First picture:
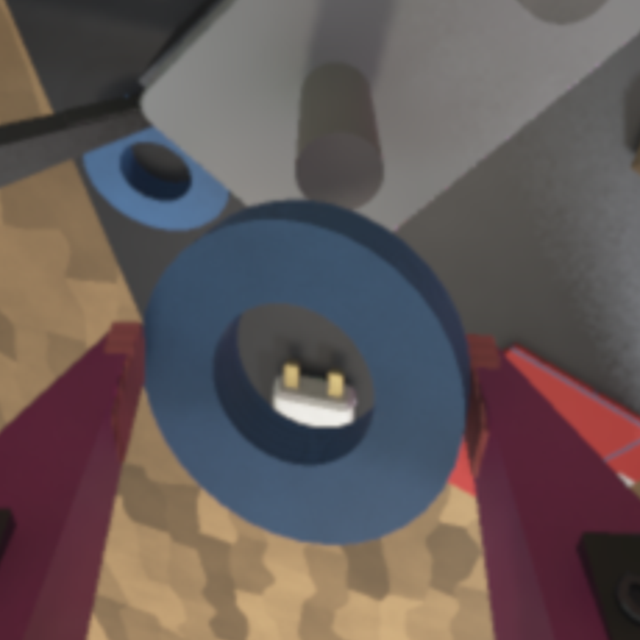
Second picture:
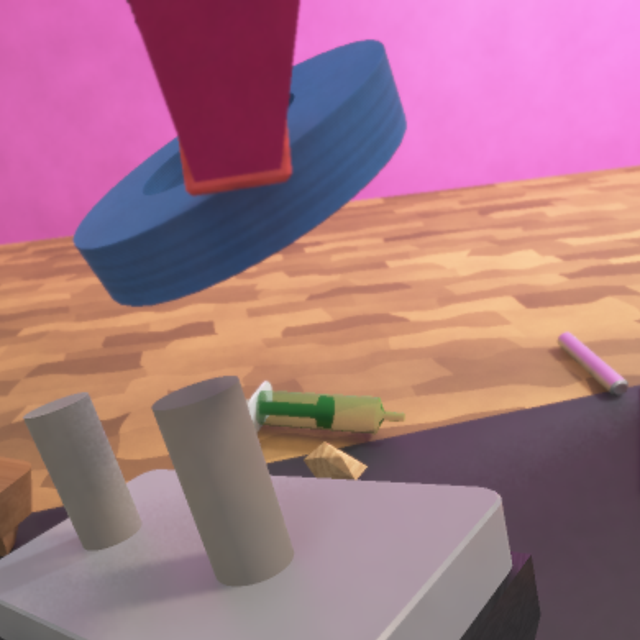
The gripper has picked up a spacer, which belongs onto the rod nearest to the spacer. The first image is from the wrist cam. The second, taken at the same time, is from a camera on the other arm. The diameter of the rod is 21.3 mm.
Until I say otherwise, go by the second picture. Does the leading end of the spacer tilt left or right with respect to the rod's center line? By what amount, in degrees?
right, 12.3°
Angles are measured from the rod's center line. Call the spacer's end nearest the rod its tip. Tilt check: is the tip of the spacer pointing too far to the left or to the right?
right
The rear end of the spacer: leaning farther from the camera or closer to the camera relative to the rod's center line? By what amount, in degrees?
closer, 16.9°
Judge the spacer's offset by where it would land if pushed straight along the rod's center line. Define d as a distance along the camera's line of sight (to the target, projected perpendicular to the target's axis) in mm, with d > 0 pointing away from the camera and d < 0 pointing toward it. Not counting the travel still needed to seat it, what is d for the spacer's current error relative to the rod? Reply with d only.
-7.2
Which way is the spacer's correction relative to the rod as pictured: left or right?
Left
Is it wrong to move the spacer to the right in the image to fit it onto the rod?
Yes
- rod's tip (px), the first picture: [339, 172]
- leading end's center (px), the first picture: [310, 351]
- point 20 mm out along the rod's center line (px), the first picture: [341, 219]
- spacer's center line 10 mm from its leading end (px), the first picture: [294, 378]
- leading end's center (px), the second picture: [245, 204]
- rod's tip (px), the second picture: [194, 392]
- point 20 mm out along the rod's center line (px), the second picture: [164, 306]
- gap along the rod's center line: 33.5 mm
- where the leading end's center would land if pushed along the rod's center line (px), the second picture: [291, 367]
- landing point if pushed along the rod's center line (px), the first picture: [312, 252]
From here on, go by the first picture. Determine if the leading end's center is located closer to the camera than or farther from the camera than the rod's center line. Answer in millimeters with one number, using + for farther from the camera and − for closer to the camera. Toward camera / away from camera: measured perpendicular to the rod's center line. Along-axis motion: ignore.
22.4
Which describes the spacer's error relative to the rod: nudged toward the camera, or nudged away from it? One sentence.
It's nudged away from the camera.
